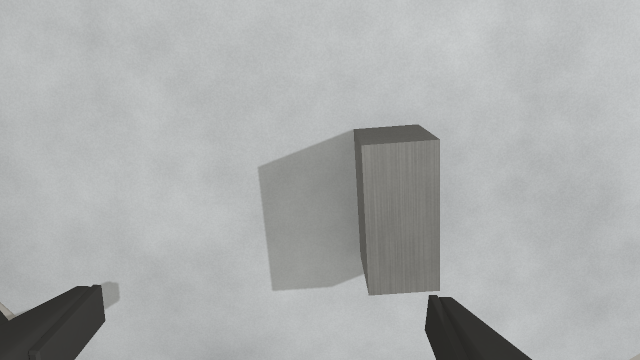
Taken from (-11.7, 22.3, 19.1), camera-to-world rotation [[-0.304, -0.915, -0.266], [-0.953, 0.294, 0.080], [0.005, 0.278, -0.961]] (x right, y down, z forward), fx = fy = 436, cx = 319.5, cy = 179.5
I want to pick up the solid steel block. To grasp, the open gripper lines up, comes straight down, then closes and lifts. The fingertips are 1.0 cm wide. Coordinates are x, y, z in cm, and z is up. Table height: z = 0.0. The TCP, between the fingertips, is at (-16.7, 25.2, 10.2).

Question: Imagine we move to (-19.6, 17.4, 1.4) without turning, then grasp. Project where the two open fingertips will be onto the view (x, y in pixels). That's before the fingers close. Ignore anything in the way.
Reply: (395, 197) and (568, 202)

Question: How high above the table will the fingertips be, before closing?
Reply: 1.4 cm

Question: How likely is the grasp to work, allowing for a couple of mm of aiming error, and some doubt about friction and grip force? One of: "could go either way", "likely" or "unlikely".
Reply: unlikely

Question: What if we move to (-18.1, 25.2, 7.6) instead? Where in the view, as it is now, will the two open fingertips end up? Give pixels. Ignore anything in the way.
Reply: (165, 293) and (416, 300)

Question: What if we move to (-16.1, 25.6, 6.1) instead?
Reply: (143, 220) and (378, 228)

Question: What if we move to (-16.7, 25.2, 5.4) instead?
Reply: (170, 224) and (392, 232)
